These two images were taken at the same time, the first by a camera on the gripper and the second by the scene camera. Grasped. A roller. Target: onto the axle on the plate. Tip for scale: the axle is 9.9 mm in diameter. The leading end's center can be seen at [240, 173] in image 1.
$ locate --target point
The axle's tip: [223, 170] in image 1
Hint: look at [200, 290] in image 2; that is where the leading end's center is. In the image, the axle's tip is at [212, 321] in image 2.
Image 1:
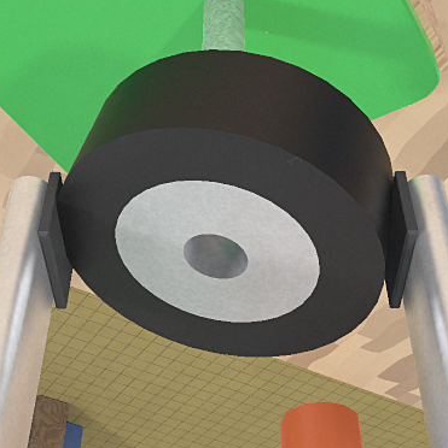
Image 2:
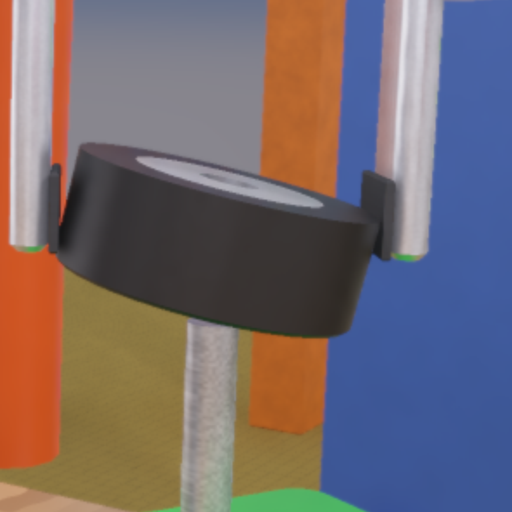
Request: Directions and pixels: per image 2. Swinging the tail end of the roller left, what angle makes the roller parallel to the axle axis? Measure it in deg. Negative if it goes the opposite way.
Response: 12

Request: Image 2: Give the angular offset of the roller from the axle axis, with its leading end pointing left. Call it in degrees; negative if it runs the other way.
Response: 12

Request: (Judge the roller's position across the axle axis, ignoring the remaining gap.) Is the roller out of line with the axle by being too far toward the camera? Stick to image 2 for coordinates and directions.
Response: Yes

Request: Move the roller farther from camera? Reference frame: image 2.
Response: Yes
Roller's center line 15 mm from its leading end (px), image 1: [222, 231]
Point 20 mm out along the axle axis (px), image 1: [223, 248]
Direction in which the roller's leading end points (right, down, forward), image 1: [0.21, -0.68, 0.70]
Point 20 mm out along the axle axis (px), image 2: [217, 217]
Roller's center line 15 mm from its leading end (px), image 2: [221, 212]
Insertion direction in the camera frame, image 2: [-0.02, 0.99, 0.16]
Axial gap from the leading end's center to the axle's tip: 7.1 mm
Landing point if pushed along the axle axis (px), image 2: [199, 328]
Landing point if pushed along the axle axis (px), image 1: [239, 147]

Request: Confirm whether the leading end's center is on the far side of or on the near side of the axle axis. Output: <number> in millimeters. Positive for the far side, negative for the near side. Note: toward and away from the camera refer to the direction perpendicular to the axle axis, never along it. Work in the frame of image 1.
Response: -6.2

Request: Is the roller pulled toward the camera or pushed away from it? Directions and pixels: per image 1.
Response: pulled
